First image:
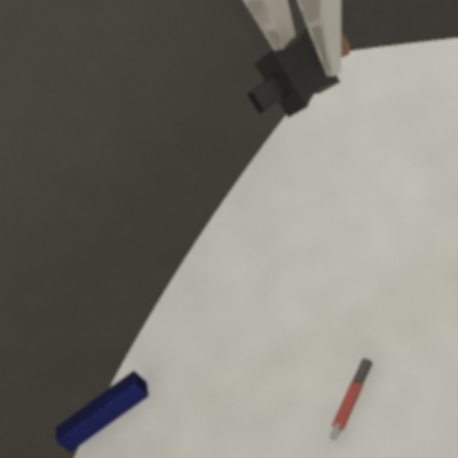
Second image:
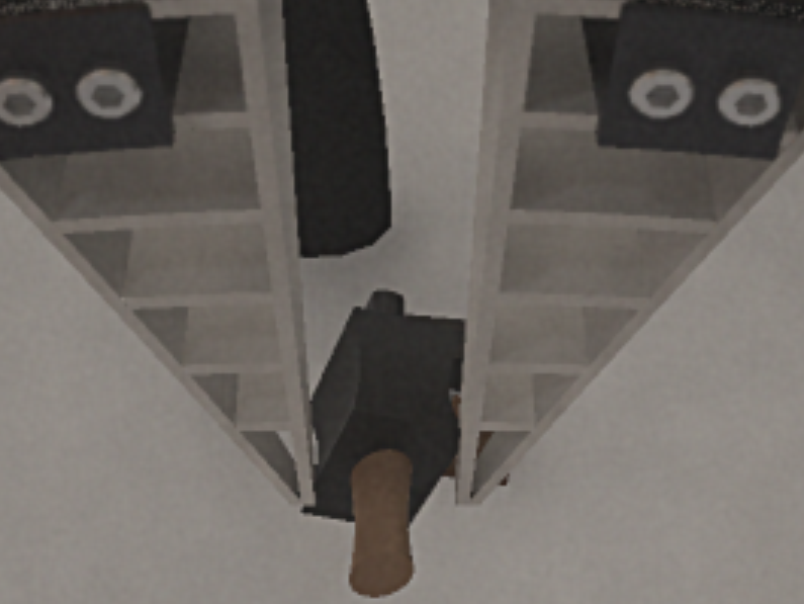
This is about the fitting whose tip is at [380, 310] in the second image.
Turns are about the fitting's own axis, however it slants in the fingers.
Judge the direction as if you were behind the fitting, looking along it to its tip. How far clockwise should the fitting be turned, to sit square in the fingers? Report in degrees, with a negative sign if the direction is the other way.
-19
